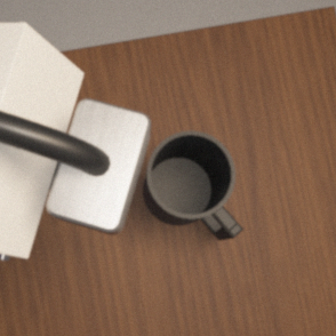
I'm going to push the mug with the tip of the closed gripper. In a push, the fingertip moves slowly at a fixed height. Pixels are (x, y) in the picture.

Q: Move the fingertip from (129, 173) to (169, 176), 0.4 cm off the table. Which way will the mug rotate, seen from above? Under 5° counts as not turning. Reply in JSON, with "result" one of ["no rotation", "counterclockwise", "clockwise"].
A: {"result": "clockwise"}
